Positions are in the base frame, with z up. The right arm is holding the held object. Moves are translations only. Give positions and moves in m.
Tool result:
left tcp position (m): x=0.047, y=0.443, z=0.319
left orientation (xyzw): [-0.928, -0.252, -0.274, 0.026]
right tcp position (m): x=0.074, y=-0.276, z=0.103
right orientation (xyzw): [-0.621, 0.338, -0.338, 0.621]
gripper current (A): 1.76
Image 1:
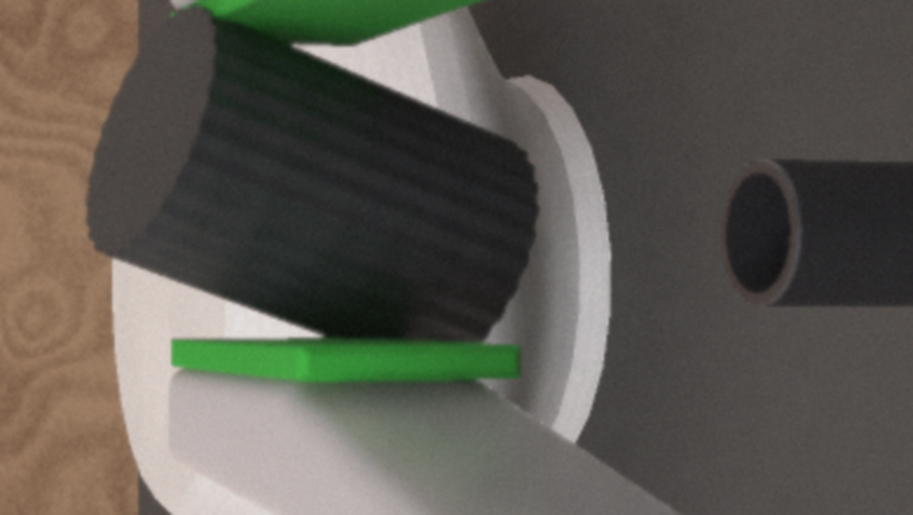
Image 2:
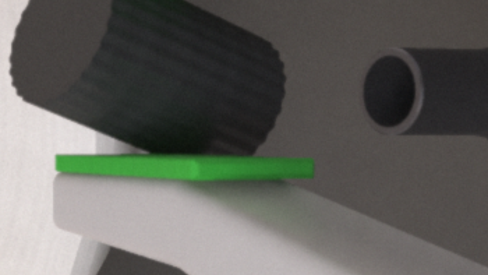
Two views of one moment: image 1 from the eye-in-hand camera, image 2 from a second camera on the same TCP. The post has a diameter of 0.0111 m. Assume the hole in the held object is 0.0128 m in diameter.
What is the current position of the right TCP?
x=0.074, y=-0.276, z=0.103
